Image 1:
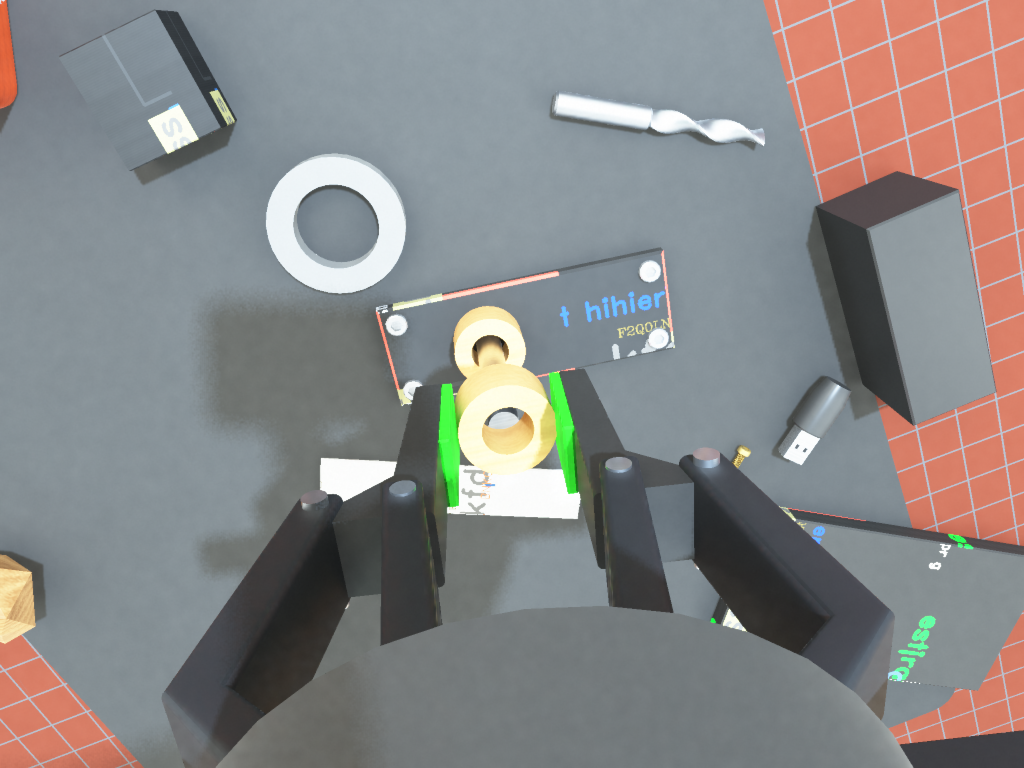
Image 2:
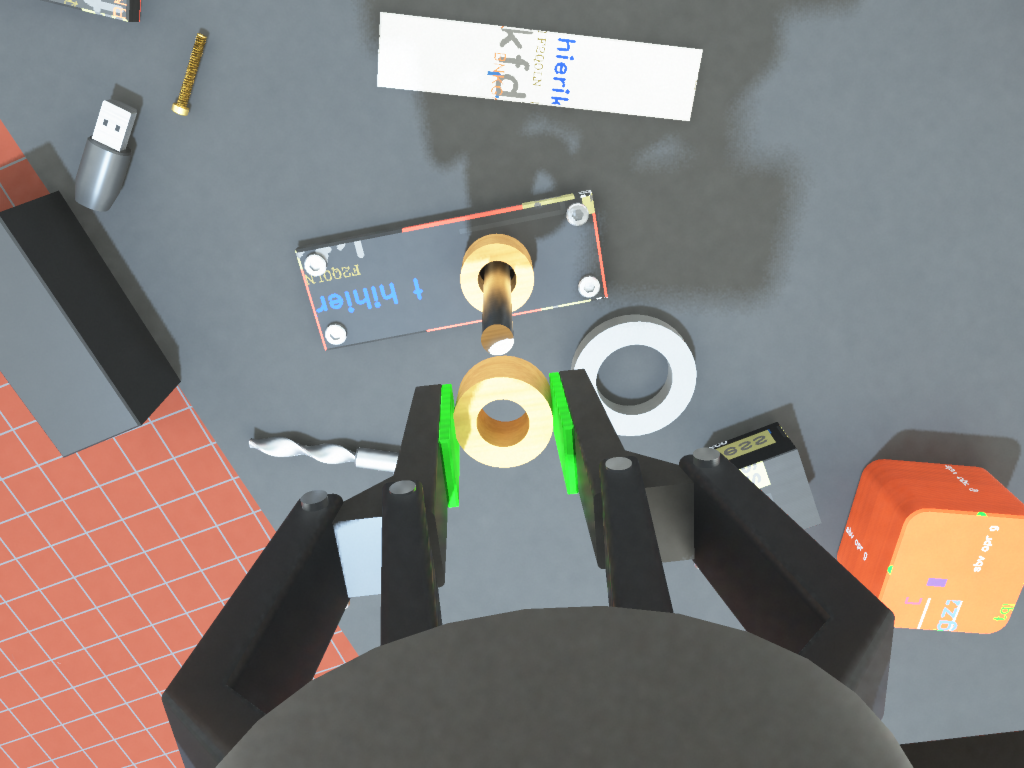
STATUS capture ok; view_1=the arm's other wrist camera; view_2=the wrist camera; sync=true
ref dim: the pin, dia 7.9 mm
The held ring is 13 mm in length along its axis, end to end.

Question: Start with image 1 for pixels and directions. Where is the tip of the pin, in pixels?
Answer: (504, 426)
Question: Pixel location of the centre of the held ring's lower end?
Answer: (500, 406)
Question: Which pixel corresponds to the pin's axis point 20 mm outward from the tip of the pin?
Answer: (511, 464)
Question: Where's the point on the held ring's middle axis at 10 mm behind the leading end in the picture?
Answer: (506, 425)
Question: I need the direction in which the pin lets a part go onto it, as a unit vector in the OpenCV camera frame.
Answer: [-0.09, -0.39, 0.91]
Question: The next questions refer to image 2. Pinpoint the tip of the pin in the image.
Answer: (497, 339)
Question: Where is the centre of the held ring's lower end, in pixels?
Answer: (504, 399)
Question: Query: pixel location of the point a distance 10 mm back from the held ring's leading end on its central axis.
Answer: (503, 417)
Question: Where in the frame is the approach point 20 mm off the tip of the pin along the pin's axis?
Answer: (497, 371)
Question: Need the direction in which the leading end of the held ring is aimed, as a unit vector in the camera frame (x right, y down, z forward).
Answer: [0.03, -0.40, 0.92]
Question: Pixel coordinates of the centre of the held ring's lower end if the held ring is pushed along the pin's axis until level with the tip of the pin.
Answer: (504, 380)
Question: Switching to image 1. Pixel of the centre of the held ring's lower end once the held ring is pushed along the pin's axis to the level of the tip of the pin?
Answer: (497, 387)
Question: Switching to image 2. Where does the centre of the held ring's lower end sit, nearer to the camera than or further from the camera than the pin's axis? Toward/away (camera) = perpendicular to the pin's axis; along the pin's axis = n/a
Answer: Further
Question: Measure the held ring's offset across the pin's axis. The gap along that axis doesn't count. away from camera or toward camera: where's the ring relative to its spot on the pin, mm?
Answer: away from camera, 10.7 mm
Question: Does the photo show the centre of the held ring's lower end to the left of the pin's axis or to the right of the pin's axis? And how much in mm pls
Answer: Right, 1.6 mm
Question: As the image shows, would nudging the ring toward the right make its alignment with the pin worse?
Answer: Yes
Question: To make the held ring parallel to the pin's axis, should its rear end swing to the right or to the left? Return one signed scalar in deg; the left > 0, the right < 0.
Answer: -2
